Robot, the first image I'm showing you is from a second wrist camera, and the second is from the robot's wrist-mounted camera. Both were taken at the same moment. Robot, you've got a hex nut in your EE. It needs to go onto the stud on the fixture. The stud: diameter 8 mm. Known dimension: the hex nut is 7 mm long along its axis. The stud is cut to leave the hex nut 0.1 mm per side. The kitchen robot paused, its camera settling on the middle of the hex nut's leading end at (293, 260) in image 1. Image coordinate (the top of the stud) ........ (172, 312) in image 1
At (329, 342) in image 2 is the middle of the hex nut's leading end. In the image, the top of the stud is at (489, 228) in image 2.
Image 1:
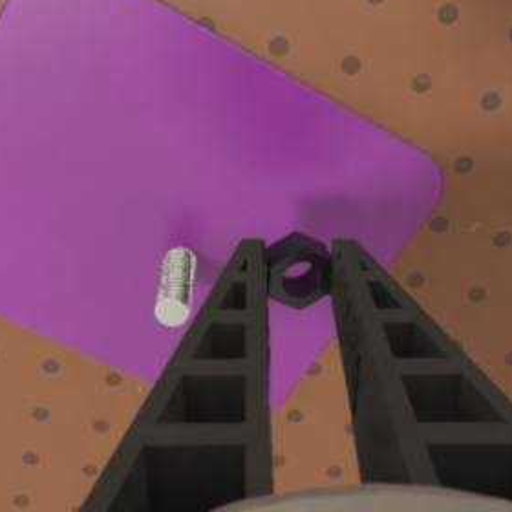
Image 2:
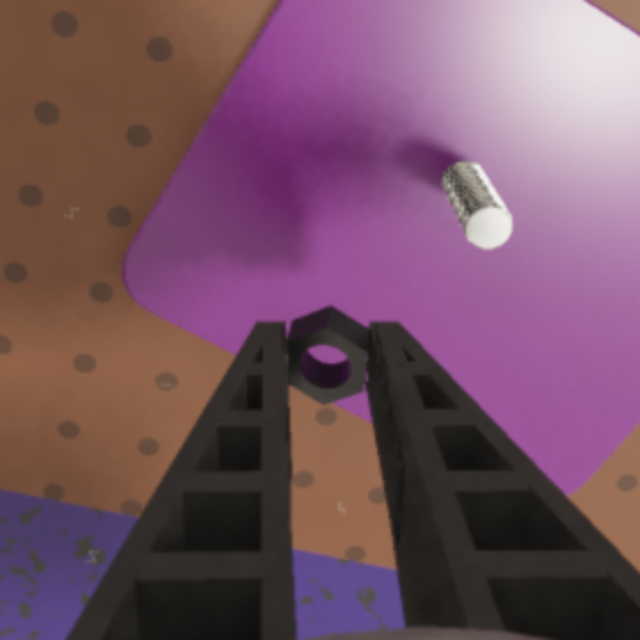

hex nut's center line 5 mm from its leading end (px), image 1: (299, 274)
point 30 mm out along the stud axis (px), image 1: (155, 422)
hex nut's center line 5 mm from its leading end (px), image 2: (326, 360)
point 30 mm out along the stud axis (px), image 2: (546, 333)
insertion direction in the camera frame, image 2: [-0.01, -0.33, 0.94]
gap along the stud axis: 5.9 mm
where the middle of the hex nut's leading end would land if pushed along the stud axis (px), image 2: (327, 322)
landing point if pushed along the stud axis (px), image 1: (291, 244)
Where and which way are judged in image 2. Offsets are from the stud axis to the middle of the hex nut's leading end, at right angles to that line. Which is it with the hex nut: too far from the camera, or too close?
Too far from the camera, 8.7 mm.
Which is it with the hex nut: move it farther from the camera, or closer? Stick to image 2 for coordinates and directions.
Move it closer to the camera, 8.7 mm.
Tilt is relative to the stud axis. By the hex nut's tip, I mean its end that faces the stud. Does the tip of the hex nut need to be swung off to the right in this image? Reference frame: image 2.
No.
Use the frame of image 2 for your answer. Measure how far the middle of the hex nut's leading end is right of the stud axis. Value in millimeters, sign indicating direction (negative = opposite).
-30.8
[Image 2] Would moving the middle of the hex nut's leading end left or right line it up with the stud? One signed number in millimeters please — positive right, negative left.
30.8
